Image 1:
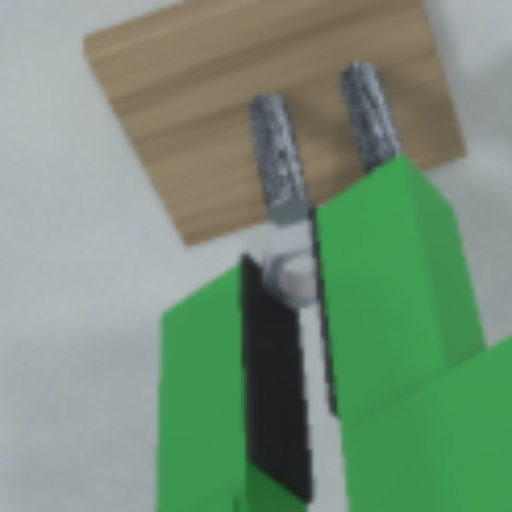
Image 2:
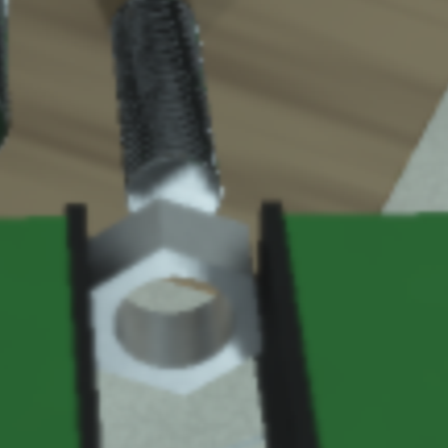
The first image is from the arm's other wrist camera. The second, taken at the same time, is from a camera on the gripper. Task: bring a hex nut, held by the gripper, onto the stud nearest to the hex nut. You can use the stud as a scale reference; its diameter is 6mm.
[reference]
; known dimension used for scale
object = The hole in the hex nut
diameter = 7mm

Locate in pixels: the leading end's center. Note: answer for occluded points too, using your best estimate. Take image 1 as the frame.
(302, 251)

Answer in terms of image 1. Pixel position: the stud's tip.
(289, 213)

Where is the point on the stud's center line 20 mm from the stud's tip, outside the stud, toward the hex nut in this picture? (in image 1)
(313, 326)

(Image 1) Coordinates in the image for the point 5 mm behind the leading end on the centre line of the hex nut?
(305, 277)

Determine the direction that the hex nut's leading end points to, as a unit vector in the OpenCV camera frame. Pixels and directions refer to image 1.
[0.00, -0.59, 0.80]

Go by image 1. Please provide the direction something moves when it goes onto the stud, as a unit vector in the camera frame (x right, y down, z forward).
[-0.07, -0.66, 0.74]

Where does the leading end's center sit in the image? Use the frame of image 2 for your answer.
(170, 267)

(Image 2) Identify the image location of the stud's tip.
(173, 198)

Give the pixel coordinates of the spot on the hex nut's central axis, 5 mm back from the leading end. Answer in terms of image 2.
(173, 322)

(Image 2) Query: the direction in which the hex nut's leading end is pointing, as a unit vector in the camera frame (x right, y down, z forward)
[0.05, -0.59, 0.81]

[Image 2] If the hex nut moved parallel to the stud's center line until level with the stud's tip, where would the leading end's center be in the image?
(162, 199)

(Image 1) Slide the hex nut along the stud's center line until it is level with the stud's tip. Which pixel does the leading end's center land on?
(293, 210)

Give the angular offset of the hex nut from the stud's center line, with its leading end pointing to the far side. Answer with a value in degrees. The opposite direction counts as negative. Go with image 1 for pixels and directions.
6

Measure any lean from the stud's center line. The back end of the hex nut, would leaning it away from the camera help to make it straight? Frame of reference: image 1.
Yes
